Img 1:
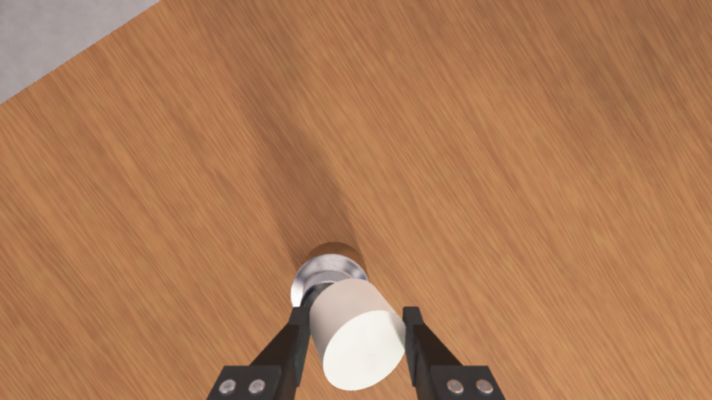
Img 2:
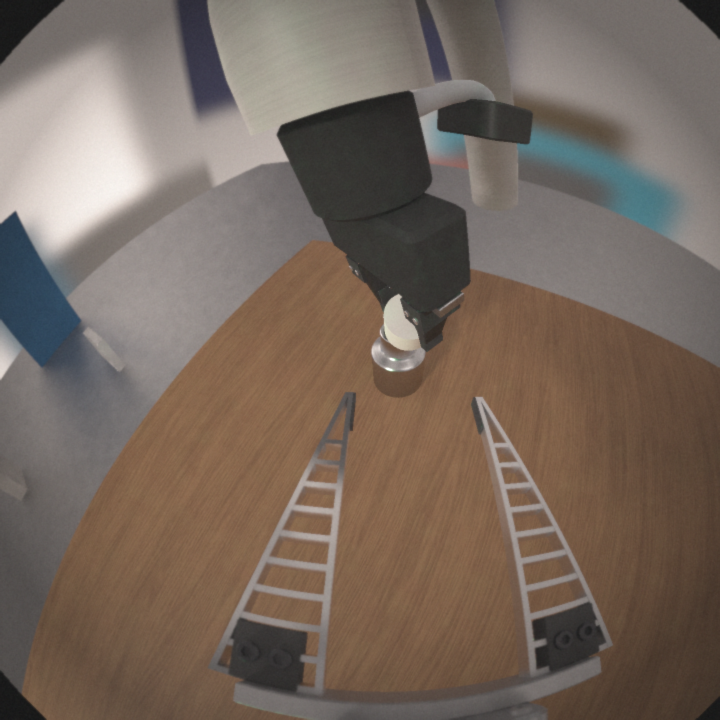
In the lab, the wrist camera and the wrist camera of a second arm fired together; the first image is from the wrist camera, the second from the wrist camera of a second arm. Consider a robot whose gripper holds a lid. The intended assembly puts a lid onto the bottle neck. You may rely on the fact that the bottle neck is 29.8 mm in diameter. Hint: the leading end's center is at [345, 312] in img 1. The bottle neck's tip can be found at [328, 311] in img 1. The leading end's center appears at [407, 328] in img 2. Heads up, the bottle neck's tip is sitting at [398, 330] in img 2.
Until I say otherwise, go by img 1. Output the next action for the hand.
Swing the lid's back end 20.9 degrees left and 12.7 degrees closer to the camera, pivoting on its leading end. Move the lid 8 mm left and 3 mm farther from the camera. Then slide it straight on.
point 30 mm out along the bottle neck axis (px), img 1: [324, 343]
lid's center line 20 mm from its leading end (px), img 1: [362, 342]
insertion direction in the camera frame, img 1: [-0.04, -0.03, 1.00]
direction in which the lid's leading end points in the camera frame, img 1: [-0.37, -0.26, 0.89]
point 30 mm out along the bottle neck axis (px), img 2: [399, 300]
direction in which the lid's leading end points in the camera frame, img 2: [0.06, 0.24, 0.97]
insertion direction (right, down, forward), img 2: [0.05, 0.62, 0.78]
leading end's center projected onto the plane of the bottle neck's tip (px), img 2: [407, 335]
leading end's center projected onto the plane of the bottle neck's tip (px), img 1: [345, 306]
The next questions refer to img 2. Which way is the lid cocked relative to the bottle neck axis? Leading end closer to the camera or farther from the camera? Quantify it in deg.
farther, 24.2 degrees
